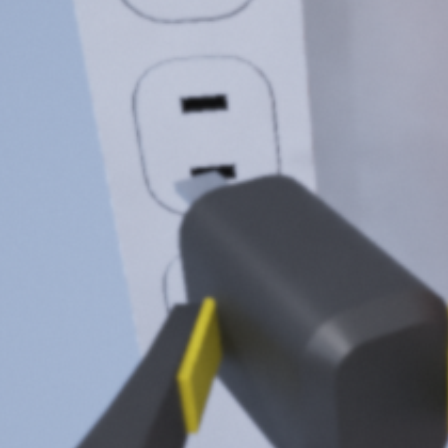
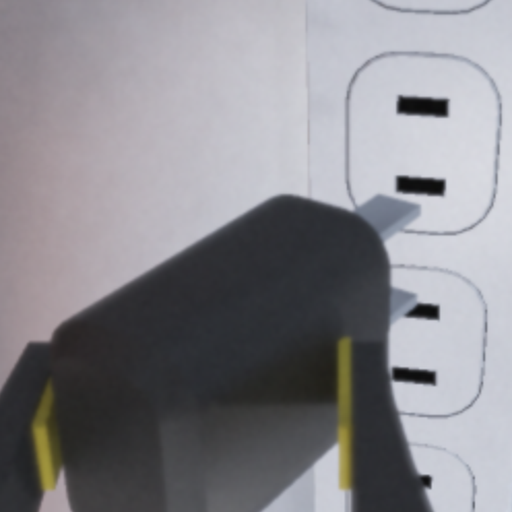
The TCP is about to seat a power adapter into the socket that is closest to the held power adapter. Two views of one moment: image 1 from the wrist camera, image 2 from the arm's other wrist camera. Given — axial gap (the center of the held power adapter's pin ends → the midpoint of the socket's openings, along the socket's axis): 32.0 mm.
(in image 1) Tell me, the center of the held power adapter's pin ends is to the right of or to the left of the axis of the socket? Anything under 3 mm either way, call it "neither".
neither
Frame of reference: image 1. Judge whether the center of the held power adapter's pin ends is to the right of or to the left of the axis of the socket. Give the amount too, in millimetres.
Left, 2 mm
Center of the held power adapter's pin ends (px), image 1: [200, 220]
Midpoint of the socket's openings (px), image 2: [421, 147]
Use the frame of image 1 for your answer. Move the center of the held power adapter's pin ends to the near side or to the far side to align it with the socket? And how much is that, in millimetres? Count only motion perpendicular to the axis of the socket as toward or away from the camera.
Far side, 1 mm
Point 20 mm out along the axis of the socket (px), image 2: [400, 202]
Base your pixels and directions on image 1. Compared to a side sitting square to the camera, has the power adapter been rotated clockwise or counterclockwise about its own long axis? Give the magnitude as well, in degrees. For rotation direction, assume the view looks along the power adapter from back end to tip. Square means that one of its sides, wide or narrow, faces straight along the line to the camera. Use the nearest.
Clockwise, 32°
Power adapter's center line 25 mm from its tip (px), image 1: [274, 295]
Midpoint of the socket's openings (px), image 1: [208, 139]
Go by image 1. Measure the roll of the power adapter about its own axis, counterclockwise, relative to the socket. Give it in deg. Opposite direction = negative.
0
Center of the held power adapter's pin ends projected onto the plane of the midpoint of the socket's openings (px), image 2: [433, 153]
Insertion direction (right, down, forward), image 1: [-0.20, -0.53, 0.83]
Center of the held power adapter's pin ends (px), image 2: [399, 248]
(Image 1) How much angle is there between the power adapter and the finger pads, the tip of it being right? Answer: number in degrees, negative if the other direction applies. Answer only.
-33
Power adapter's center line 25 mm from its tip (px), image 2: [288, 331]
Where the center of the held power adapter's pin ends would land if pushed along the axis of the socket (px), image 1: [197, 135]
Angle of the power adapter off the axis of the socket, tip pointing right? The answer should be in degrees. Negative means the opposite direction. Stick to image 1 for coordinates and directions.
-21
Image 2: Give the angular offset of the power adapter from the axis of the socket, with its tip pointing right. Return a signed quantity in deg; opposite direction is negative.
20
